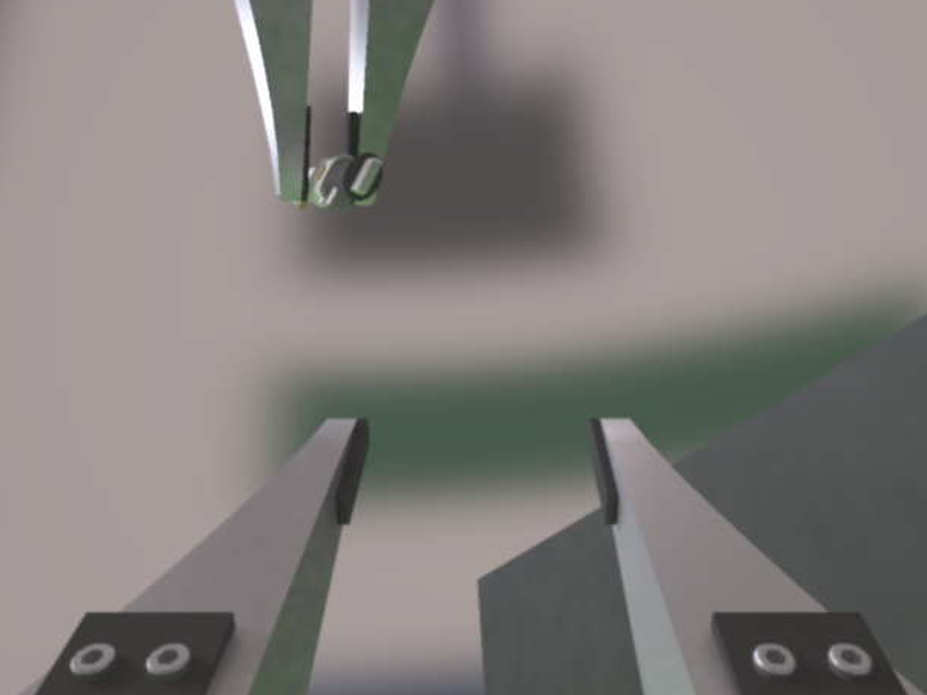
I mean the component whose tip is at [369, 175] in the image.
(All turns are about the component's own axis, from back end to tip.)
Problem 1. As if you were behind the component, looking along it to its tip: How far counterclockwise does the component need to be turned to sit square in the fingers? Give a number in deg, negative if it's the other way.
-26
